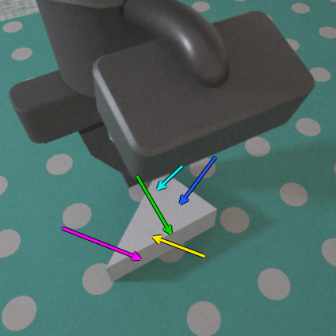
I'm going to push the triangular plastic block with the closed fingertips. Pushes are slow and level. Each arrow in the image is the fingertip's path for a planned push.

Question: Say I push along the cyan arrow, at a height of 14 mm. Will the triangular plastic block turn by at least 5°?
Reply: Yes
